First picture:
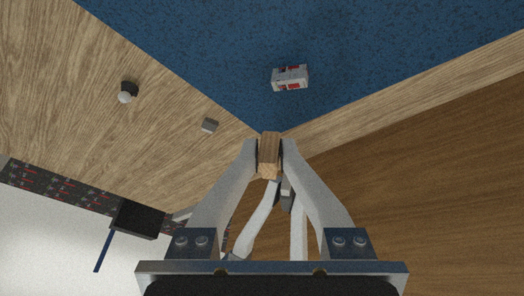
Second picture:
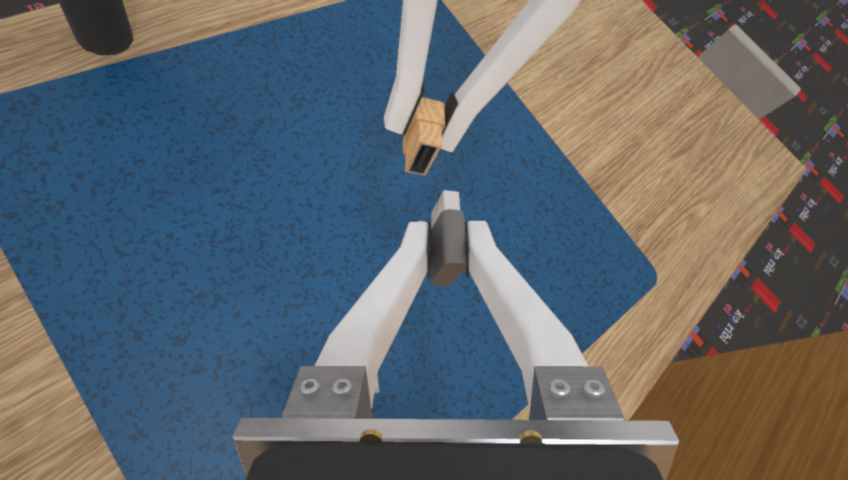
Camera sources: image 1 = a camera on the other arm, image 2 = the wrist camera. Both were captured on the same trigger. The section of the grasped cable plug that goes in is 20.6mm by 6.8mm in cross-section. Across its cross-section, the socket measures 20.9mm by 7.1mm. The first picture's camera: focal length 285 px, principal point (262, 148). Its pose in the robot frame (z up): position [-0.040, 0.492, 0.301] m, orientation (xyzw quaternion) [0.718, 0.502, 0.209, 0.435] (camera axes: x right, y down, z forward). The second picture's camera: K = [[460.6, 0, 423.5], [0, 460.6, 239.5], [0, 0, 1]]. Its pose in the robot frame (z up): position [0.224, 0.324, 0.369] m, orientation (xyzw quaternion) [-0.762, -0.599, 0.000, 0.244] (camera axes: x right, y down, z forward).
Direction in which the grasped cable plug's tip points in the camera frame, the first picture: [-0.12, -0.60, -0.79]
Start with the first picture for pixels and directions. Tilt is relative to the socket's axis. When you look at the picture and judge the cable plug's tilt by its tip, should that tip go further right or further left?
The tip should go further right.
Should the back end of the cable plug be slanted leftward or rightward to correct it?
It should be slanted leftward.
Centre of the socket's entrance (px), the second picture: (422, 159)
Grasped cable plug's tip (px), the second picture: (444, 202)
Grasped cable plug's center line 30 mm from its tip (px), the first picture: (288, 195)
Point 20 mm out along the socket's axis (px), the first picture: (272, 179)
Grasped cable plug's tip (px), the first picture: (286, 178)
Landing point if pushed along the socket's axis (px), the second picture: (444, 165)
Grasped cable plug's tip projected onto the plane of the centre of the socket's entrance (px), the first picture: (286, 165)
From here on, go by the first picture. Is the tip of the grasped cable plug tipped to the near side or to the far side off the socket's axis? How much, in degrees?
0°
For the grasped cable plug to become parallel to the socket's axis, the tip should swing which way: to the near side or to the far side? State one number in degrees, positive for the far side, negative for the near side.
0
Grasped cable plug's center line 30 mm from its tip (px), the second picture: (447, 264)
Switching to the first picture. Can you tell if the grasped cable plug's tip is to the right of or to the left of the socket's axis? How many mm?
Right, 11.0 mm
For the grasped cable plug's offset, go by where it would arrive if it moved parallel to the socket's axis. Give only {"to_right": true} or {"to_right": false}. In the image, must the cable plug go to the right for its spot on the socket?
{"to_right": false}
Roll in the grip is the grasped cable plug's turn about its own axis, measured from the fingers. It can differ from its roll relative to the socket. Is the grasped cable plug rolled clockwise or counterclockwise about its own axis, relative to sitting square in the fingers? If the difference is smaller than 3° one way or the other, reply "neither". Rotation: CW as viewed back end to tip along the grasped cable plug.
Clockwise
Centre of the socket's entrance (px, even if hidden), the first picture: (271, 165)
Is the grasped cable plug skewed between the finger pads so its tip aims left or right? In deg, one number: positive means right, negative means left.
-2
